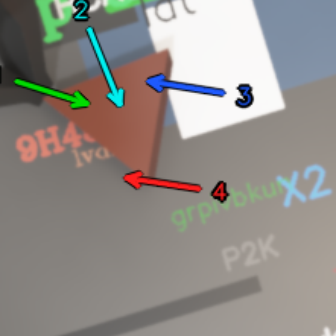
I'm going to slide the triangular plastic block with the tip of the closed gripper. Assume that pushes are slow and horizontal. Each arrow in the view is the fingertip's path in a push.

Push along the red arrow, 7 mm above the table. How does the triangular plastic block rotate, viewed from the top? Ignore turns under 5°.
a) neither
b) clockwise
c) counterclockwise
b
